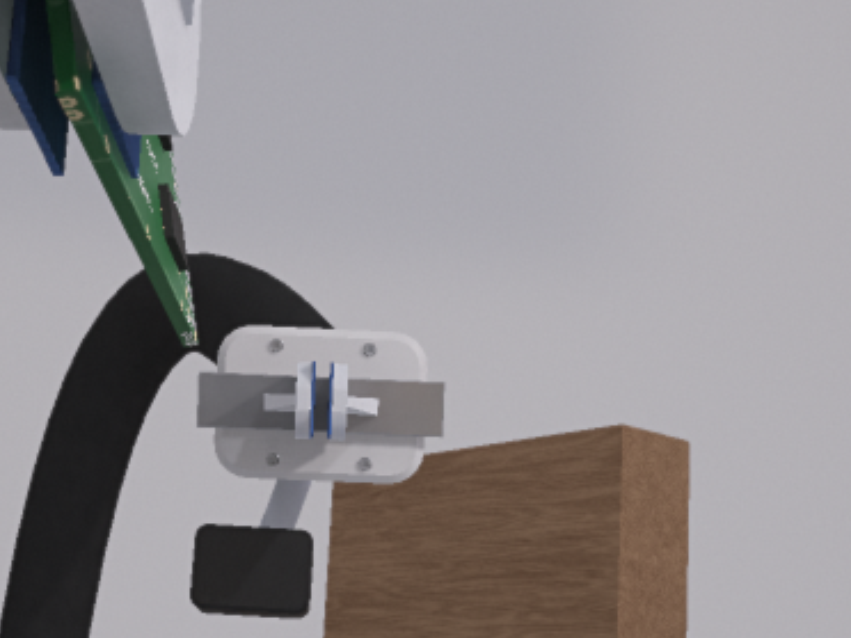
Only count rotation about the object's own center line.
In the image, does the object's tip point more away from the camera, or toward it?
away

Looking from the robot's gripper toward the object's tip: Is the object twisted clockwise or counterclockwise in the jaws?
counterclockwise

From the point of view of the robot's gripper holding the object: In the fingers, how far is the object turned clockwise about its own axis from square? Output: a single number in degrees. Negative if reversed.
-10.2

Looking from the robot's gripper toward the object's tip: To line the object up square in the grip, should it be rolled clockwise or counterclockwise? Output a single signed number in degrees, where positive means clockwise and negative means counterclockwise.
10.2

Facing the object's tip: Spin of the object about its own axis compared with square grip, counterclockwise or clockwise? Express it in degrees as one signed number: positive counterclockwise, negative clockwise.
-10.2
